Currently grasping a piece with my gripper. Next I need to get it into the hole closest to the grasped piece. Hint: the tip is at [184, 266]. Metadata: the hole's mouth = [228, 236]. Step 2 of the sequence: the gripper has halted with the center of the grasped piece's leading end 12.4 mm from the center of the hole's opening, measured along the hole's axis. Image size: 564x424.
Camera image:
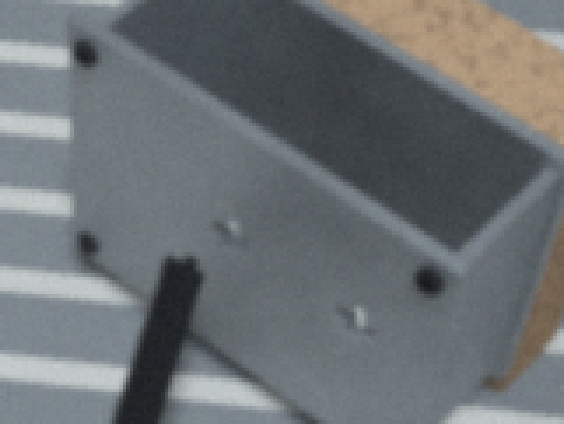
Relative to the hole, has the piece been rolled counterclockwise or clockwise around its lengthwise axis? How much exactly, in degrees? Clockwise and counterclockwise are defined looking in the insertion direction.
Can't tell exactly from this view: probably between 46° clockwise and 8° clockwise. A closer look or another angle would help.
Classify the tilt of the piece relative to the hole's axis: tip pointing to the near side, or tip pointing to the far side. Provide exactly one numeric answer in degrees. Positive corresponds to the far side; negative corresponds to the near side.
12
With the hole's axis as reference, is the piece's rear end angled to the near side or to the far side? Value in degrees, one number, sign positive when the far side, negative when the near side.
-12
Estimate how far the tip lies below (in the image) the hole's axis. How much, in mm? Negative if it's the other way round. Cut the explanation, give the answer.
-1
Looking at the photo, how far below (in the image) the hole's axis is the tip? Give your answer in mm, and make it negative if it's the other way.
-1
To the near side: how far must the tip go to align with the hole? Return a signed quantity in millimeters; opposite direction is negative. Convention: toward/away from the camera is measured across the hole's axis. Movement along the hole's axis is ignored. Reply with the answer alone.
0
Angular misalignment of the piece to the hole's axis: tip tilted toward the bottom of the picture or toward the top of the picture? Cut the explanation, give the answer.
Up
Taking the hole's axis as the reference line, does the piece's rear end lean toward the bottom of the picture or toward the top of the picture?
Down
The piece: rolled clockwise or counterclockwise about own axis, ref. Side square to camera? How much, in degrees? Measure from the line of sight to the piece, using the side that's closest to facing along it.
Unclear from this view: probably between 42° clockwise and 4° clockwise. I'd look again from closer, or from another side.
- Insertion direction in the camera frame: [0.66, -0.61, 0.43]
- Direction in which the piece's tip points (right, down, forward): [0.25, -0.82, 0.51]
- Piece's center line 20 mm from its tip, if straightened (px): [118, 323]
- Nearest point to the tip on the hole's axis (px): [189, 270]
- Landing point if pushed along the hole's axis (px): [223, 232]
